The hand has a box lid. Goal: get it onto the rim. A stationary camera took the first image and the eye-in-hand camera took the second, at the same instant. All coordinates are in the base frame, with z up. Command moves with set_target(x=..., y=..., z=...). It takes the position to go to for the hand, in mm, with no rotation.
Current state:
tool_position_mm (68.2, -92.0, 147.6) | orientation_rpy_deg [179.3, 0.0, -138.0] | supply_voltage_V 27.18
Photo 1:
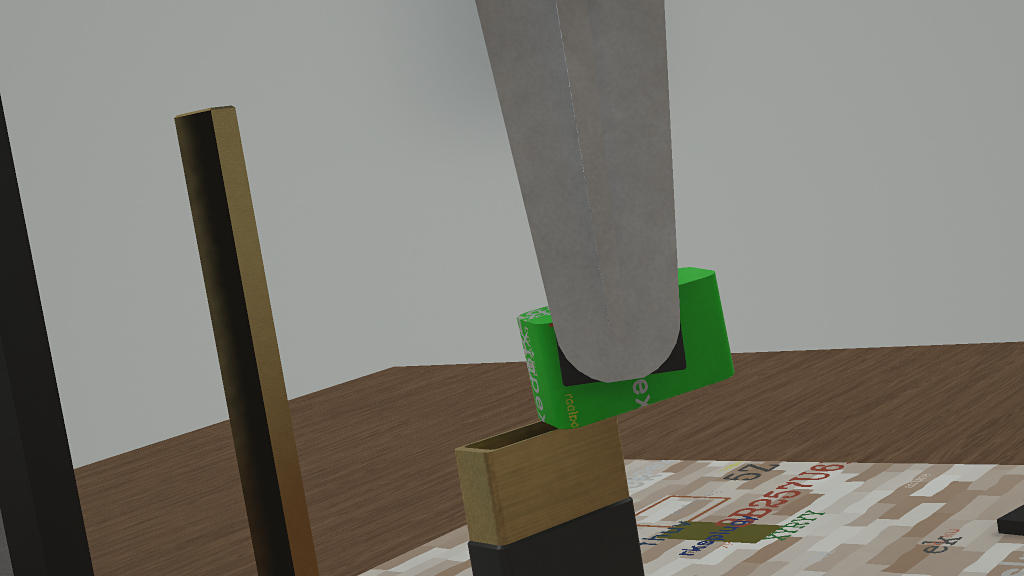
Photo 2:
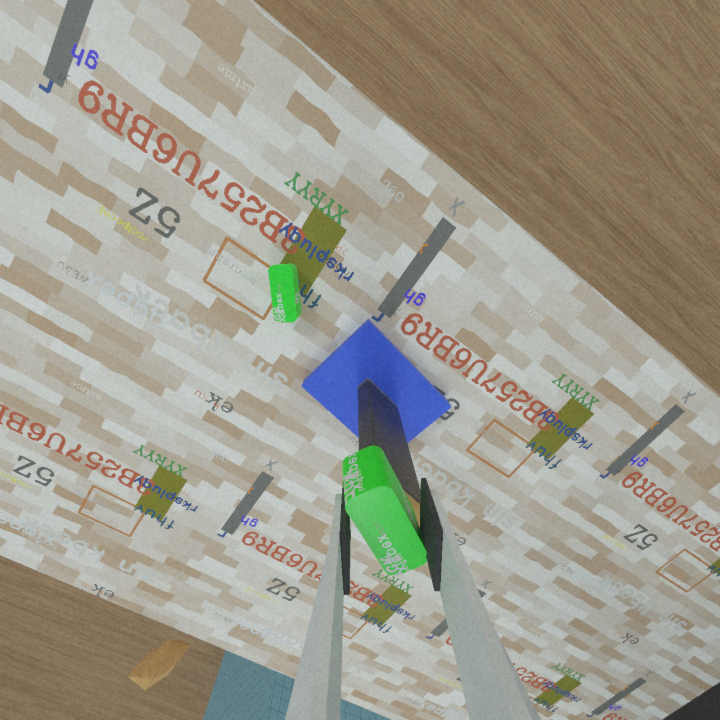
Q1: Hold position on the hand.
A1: set_target(x=68.2, y=-92.0, z=147.6)
